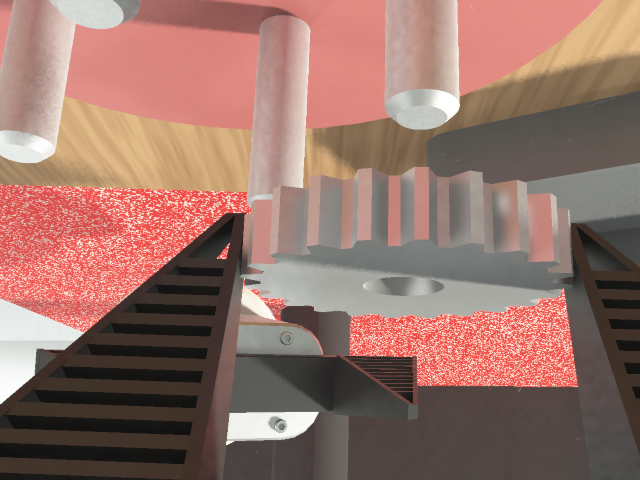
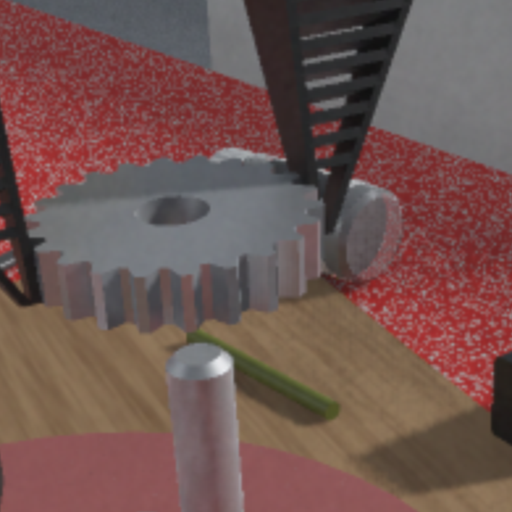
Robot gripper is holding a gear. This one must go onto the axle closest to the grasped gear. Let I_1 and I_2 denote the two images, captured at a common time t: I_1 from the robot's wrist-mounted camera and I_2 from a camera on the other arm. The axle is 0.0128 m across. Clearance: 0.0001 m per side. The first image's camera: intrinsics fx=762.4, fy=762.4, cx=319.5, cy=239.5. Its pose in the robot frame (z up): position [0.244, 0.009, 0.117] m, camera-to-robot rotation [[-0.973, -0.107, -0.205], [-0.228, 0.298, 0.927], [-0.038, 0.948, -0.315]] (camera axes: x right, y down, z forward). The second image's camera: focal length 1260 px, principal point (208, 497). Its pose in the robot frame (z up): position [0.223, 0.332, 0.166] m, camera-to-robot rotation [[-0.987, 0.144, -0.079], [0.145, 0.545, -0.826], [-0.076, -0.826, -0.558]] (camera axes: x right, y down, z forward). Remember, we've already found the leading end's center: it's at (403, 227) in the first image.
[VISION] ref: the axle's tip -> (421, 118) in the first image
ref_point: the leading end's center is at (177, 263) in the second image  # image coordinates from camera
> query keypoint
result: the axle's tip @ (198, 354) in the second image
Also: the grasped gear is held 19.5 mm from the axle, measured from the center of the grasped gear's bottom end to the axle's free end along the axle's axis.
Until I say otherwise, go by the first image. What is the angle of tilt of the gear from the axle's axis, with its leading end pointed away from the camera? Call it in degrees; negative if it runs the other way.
-1

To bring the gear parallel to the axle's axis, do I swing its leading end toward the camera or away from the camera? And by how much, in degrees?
Away, 1°

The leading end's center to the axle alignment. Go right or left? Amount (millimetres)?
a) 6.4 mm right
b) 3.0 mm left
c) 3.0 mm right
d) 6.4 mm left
c

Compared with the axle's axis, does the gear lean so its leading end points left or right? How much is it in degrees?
0°

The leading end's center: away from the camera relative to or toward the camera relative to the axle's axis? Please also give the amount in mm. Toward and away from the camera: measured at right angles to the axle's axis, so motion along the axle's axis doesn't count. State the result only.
Away, 1.1 mm

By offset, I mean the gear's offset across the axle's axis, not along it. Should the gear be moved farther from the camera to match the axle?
No
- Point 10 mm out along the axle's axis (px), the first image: (422, 171)
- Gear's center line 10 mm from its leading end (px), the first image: (403, 286)
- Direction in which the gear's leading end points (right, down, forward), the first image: [0.04, -0.96, 0.29]
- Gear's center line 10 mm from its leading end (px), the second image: (172, 210)
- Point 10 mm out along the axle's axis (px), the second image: (193, 305)
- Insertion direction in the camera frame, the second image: [0.08, 0.83, 0.56]
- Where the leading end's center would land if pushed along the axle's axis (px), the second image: (186, 360)
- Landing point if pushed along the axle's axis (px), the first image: (404, 121)

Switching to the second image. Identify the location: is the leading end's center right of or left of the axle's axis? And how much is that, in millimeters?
Left, 2.3 mm

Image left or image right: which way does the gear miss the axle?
Image left
